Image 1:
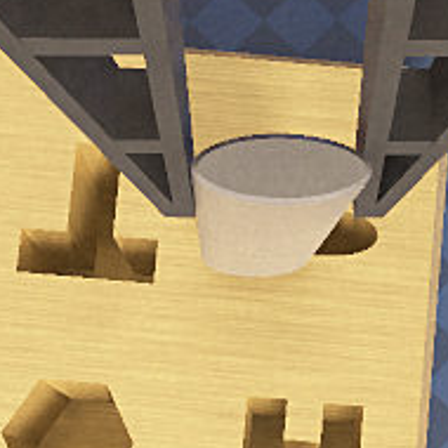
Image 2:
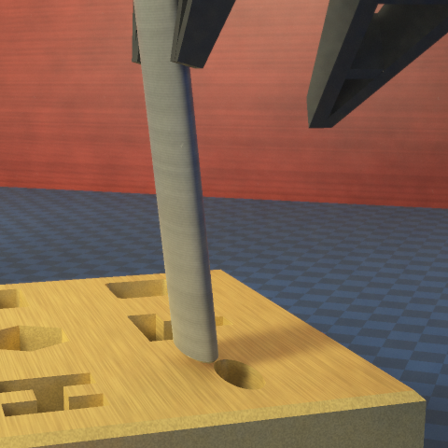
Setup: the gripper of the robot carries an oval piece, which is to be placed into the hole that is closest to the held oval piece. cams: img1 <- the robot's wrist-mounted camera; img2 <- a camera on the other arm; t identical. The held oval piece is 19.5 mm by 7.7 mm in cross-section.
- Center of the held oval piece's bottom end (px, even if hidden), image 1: (255, 256)
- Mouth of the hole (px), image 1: (320, 231)
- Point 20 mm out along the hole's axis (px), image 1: (324, 199)
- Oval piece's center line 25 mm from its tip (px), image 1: (260, 238)
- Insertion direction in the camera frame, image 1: [-0.01, 0.11, 0.99]
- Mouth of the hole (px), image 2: (238, 373)
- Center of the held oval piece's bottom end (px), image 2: (195, 349)
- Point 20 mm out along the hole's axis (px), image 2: (239, 285)
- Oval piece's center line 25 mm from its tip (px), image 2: (184, 245)
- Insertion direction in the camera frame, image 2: [0.01, 0.97, 0.23]
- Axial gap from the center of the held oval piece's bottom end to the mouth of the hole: 2.8 mm
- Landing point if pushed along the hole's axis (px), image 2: (195, 361)
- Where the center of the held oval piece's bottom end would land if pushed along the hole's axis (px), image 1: (255, 259)

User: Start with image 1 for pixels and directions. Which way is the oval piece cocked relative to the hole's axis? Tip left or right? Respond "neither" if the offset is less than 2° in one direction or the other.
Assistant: Left

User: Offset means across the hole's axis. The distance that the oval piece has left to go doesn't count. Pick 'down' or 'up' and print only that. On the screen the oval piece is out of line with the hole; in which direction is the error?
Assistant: down

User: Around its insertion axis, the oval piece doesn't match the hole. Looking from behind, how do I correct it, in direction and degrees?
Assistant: Clockwise by 5°

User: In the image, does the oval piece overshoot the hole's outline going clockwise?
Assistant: No.

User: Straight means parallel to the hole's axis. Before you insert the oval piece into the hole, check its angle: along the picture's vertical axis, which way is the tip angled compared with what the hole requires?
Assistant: Up

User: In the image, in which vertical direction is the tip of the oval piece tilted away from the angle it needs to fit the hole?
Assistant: Up

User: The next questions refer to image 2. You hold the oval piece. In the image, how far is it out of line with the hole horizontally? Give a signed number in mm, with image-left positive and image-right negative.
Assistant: +9.7 mm

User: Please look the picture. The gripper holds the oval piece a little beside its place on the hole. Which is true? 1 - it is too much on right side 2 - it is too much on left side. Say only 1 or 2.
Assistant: 2

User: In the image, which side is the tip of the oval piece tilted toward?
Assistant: Right

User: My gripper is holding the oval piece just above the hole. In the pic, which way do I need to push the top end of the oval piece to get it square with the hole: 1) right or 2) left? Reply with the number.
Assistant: 1

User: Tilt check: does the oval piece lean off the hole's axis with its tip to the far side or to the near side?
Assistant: Far side

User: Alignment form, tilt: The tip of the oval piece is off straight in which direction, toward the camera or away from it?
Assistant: The tip is off straight by 6° away from the camera.
